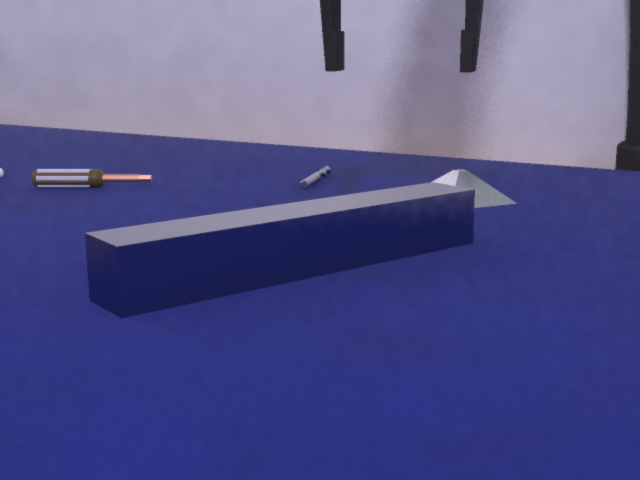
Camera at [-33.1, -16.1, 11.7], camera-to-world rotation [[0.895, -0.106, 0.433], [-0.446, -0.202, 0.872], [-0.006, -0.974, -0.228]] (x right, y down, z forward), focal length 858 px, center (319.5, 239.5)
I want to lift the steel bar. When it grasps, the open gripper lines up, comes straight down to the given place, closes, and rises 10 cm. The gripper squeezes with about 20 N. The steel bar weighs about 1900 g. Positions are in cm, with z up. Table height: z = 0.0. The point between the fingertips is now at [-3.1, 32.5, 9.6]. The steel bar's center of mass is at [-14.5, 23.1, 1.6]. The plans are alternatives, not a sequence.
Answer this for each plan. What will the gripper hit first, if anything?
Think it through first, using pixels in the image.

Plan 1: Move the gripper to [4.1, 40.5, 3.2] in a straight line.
Path of the gripper's tip: [399, 71] to [422, 149]
Height above the table: 9.6 cm to 3.2 cm
Nothing is in the way.
Answer: Nothing

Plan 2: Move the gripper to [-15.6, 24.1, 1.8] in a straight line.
Path of the gripper's tip: [399, 71] to [278, 234]
Height above the table: 9.6 cm to 1.8 cm
After 14.0 cm, a finger hits the steel bar at [392, 201].
Answer: The steel bar

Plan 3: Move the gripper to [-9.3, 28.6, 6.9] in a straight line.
Path of the gripper's tip: [399, 71] to [342, 123]
Height above the table: 9.6 cm to 6.9 cm
Nothing is in the way.
Answer: Nothing
